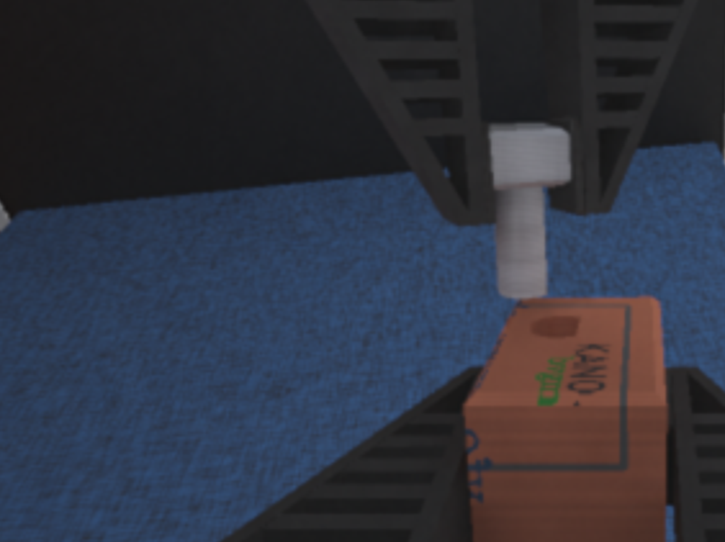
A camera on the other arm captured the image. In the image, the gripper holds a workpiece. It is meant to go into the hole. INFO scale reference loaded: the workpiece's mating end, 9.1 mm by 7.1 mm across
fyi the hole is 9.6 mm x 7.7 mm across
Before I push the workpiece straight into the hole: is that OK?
Not yet. Turn the workpiece 25° clockwise, as seen from its back end. Shift the workpiece 5 mm right and 14 mm toward the camera. Then guide it straight in.

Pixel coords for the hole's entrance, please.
(559, 326)

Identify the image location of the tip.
(525, 290)

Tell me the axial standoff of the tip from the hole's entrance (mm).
1 mm

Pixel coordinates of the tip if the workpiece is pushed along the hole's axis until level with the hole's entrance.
(526, 299)

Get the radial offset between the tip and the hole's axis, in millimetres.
15 mm
